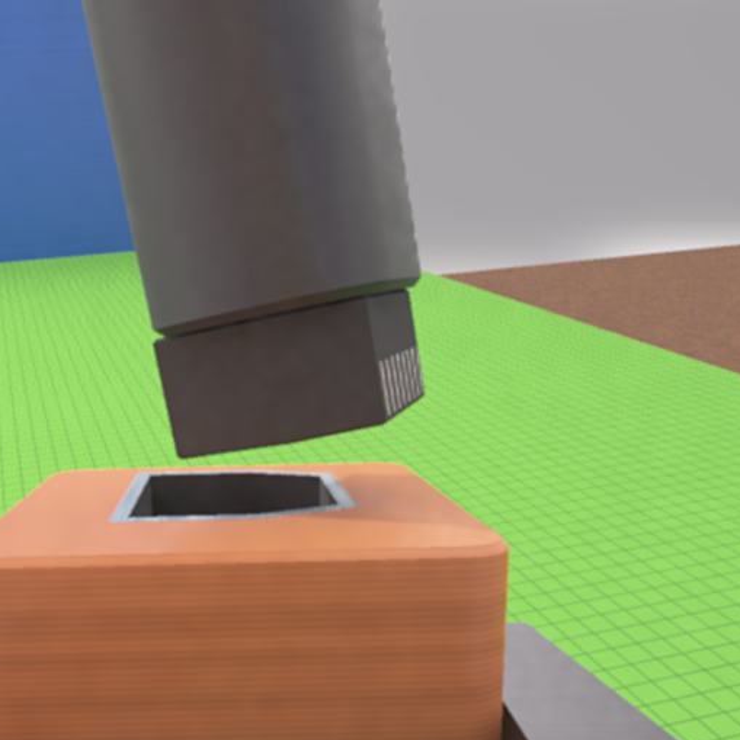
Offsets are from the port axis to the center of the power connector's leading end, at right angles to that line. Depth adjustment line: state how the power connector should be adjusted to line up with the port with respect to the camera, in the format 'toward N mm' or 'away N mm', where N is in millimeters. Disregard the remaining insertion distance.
away 2 mm
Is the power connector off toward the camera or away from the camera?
toward the camera
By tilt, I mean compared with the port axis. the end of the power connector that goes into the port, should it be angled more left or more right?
left
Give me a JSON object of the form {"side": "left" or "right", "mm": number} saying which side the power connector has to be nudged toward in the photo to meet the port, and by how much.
{"side": "left", "mm": 6}
